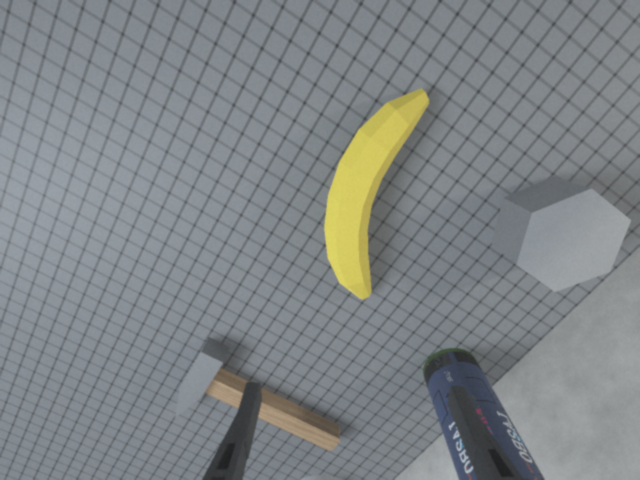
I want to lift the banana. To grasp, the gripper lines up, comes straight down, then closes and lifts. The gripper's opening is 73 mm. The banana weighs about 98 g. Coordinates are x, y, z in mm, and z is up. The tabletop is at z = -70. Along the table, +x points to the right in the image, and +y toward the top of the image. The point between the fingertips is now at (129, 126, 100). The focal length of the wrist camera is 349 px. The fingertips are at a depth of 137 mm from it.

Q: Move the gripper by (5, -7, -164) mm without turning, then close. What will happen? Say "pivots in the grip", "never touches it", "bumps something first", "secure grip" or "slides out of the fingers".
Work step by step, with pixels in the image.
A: Open fingertips: (304, 249) and (392, 249)
Their height above the table: 6 mm
Way in: clear.
The fingers overlap it by 23 mm from their tips.
Width at the pads: 33 mm
Once gripped, the pads press on it about 5° from head-on.
Weight: about 98 g
Center of mass: (360, 201), 45 mm horizontally from the middle of where it's gripped
The pads can hold that.
Answer: secure grip
